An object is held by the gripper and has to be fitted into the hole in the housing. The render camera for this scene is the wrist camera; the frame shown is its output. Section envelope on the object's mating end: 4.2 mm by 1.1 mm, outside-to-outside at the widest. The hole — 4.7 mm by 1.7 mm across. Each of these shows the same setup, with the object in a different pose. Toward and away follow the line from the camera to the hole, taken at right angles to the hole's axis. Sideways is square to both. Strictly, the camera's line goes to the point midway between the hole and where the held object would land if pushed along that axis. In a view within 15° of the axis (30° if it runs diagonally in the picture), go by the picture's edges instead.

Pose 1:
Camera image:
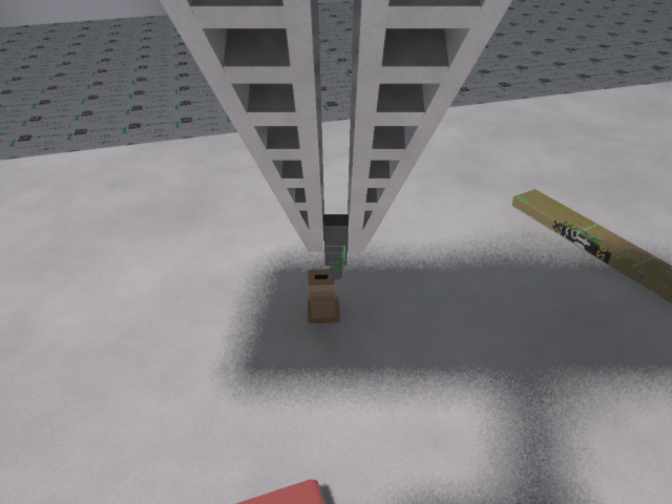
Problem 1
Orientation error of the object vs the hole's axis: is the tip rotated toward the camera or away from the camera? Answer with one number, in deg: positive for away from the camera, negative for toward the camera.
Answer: -1.4
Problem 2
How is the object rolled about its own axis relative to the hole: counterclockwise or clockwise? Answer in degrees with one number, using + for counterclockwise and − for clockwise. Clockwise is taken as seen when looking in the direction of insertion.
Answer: -2.4
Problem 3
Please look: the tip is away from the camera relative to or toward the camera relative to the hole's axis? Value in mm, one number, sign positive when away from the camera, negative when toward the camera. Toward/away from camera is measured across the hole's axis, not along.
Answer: -2.4
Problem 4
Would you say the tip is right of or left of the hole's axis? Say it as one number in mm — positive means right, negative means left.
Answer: +4.8
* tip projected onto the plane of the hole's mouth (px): [336, 283]
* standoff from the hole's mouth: 3.3 mm

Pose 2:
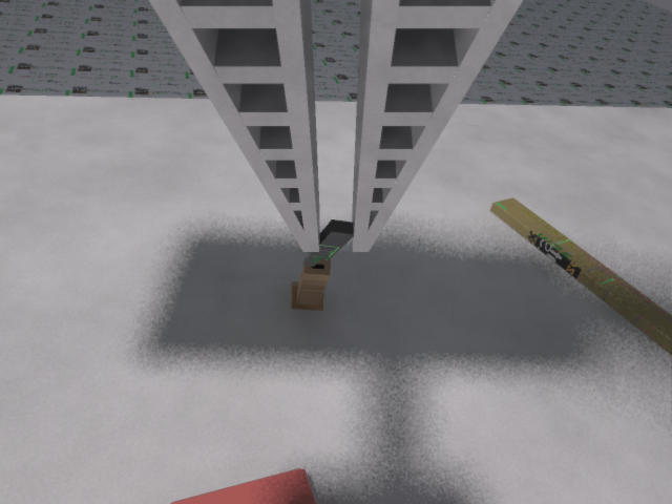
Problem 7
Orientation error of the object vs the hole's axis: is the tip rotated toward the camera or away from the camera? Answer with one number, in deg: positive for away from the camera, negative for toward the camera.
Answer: +2.5
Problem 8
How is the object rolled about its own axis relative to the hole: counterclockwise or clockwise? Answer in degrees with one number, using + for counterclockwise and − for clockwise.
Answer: +0.7
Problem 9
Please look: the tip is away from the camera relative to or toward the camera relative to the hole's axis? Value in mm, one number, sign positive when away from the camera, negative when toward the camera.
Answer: -1.6
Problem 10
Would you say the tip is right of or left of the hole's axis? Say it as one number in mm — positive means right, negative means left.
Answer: -3.4
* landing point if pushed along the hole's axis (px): [306, 268]
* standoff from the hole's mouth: 2.0 mm

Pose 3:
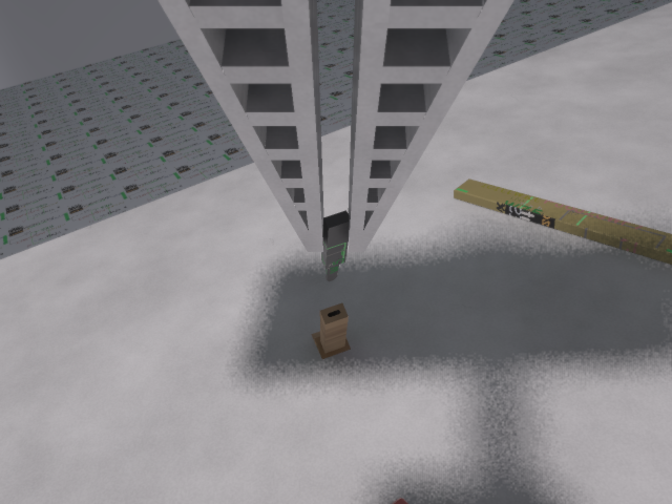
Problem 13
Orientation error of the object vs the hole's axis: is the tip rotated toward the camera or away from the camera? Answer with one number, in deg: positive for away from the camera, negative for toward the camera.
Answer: -0.5
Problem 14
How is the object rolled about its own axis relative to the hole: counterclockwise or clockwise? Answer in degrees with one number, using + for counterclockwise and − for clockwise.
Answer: +2.1
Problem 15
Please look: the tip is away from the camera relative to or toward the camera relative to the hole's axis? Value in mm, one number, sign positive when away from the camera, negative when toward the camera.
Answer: +4.3
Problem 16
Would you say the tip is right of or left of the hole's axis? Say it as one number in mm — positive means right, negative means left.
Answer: -1.4
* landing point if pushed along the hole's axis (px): [330, 301]
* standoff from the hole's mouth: 18.7 mm

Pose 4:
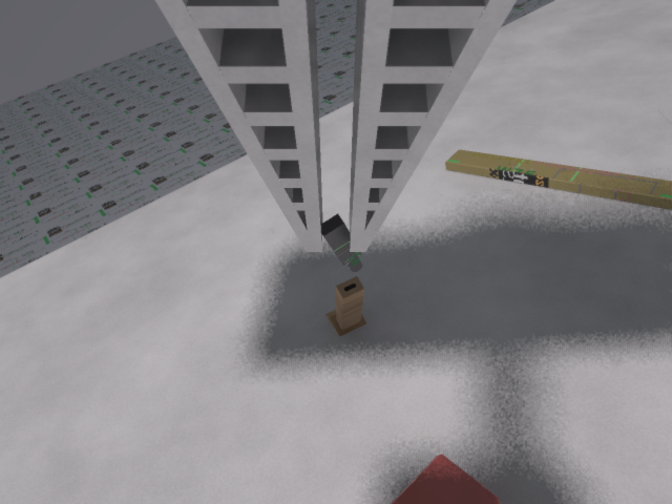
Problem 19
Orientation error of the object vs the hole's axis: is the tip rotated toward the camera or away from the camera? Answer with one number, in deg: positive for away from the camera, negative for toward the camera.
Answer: +7.6
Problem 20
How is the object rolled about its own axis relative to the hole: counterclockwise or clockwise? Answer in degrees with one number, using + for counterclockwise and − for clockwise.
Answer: +2.6
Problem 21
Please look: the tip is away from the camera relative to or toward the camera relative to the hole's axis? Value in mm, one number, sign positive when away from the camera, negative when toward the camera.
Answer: -1.1
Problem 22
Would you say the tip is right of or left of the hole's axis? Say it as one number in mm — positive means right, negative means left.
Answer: +2.4
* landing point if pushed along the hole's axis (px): [356, 290]
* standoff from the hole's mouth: 17.3 mm

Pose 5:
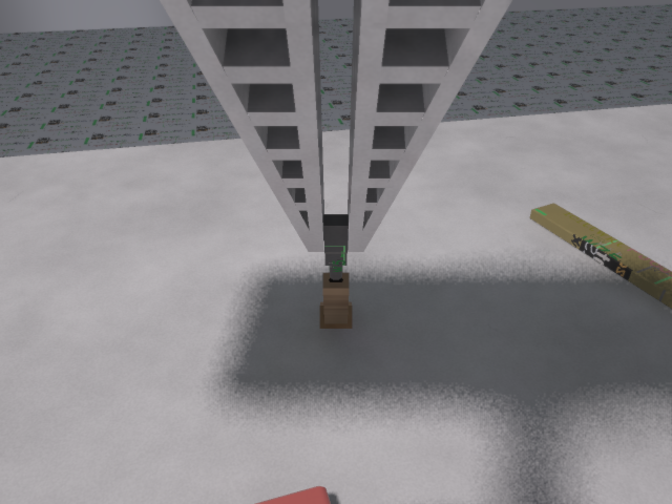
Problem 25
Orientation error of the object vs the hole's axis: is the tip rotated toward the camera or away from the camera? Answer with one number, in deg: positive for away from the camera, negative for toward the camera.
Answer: 0.0
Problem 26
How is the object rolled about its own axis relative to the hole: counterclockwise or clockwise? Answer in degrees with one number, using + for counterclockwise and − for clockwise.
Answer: 0.0
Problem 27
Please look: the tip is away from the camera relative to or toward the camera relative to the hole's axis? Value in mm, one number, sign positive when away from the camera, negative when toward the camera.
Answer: 0.0
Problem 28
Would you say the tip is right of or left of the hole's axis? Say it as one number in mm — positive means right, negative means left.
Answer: 0.0
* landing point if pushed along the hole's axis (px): [336, 280]
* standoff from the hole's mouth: 0.6 mm

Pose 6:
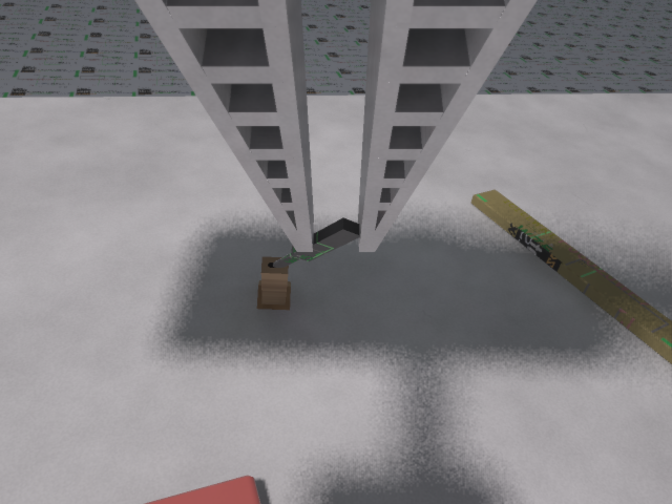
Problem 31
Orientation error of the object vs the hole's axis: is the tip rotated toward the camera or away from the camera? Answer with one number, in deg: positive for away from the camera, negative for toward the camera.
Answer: +0.6
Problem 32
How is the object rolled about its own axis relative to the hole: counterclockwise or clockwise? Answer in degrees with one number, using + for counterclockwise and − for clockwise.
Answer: -1.8
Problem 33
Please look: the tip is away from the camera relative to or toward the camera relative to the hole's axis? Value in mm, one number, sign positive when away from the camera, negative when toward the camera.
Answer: -1.2
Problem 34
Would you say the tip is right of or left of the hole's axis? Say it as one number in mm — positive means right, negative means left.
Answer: 0.0
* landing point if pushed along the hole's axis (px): [275, 268]
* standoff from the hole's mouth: 2.1 mm

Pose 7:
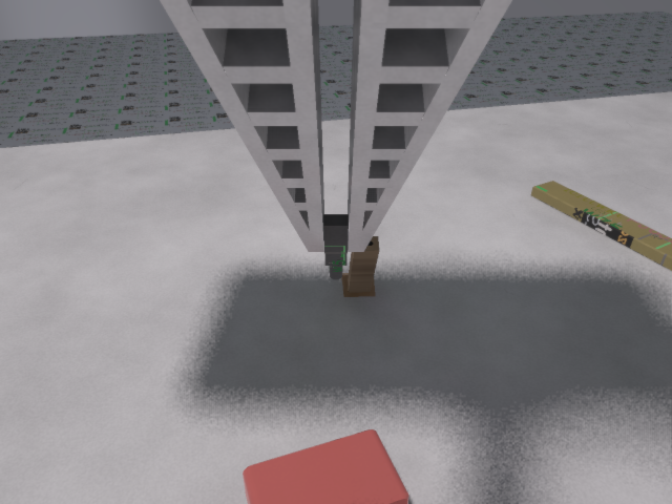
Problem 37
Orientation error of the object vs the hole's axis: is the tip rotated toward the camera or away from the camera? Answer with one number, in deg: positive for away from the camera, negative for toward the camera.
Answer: +1.1
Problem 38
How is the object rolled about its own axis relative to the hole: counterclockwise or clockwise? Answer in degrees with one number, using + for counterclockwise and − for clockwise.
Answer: -2.4
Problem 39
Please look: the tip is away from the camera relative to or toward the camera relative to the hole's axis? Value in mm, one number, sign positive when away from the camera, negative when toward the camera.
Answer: -14.9
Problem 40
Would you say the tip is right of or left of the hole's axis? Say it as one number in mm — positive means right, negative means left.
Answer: -8.4
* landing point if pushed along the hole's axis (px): [335, 279]
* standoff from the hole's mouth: 0.2 mm

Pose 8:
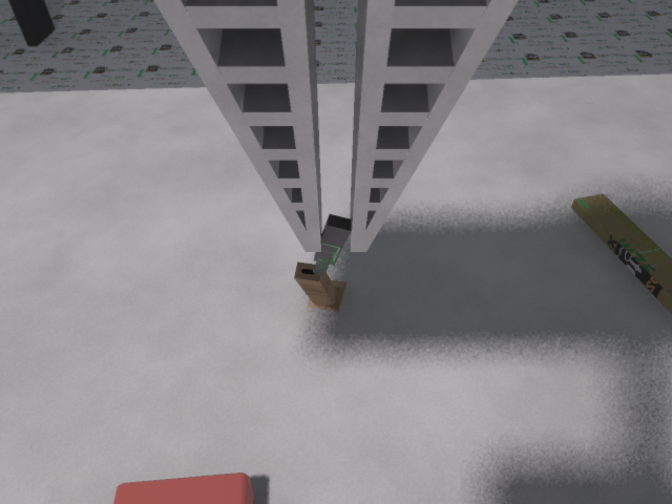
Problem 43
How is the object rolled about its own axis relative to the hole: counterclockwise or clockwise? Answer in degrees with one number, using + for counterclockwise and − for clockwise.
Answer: -0.1
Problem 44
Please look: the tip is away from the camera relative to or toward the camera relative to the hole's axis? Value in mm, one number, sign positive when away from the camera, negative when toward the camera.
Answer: -2.8
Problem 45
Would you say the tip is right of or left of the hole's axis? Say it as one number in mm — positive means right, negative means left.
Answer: +2.2
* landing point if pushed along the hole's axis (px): [318, 275]
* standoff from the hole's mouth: 0.4 mm
